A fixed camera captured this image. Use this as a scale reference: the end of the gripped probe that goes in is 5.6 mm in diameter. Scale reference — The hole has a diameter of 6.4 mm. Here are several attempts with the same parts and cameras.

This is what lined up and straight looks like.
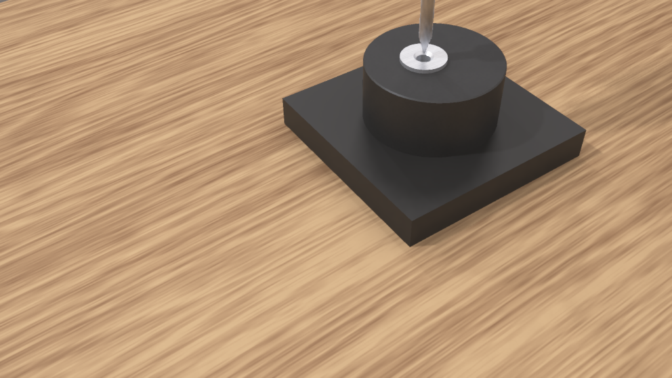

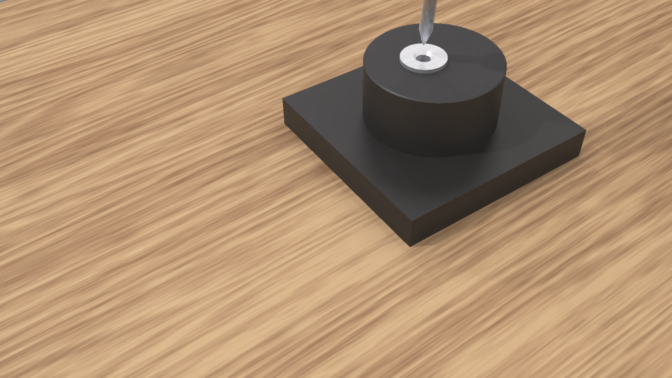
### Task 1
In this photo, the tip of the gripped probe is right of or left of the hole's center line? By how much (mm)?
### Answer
0.4 mm left
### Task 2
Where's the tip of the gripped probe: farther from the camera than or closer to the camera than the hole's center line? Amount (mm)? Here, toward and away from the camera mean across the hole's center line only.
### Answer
1.3 mm farther
